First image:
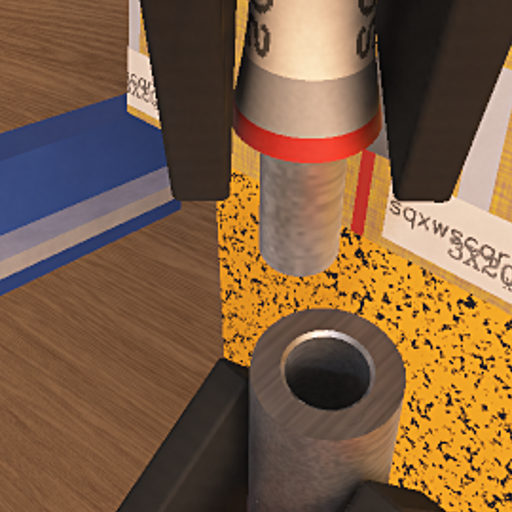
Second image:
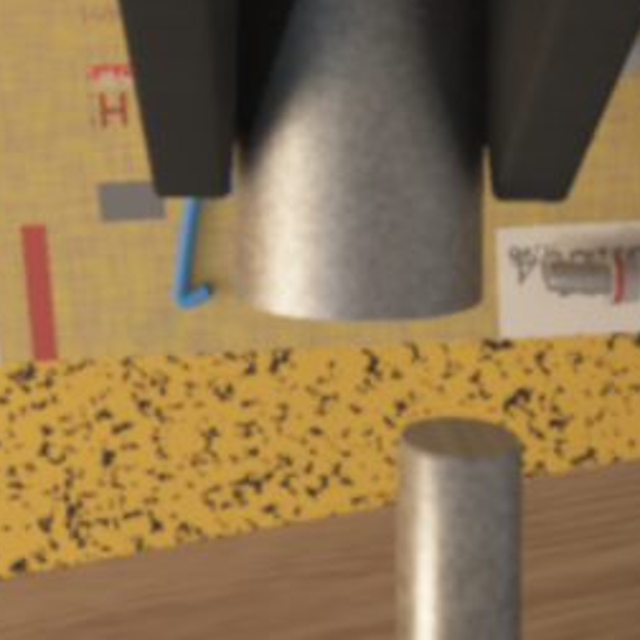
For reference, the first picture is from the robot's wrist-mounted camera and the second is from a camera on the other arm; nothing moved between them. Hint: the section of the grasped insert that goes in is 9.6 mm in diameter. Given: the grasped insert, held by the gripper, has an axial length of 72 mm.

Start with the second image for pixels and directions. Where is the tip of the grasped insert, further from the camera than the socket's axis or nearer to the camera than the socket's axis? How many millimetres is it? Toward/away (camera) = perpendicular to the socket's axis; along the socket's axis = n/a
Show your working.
The second image: tip at [459, 435], socket at [357, 291]
The first image: tip at [298, 248], socket at [327, 368]
Let g be the gap along the axis, d the offset away from the second image's camera, and s the offset to the right in the second image
s ≈ 7.9 mm
In the second image it looks 10.6 mm out along the axis: 0.98 g - 0.2 d + 0.01 s = 10.6
In the first image it looks 13.1 mm out along the axis: 0.61 g + 0.69 d + 0.38 s = 13.1
Solving: g = 11.6 mm, d = 4.4 mm
So: Further, 4.4 mm
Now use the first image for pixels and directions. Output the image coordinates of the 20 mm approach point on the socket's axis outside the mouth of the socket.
[339, 246]
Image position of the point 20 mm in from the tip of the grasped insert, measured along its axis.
[306, 111]
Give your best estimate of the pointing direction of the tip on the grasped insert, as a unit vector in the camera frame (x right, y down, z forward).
[-0.02, 0.84, 0.54]
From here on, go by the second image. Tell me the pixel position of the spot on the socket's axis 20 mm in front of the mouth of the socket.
[353, 564]
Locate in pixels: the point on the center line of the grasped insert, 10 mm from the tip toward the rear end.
[458, 567]
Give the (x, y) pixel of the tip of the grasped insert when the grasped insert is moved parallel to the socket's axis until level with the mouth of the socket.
[461, 283]
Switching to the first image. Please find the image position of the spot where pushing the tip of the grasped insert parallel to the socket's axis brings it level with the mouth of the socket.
[294, 314]
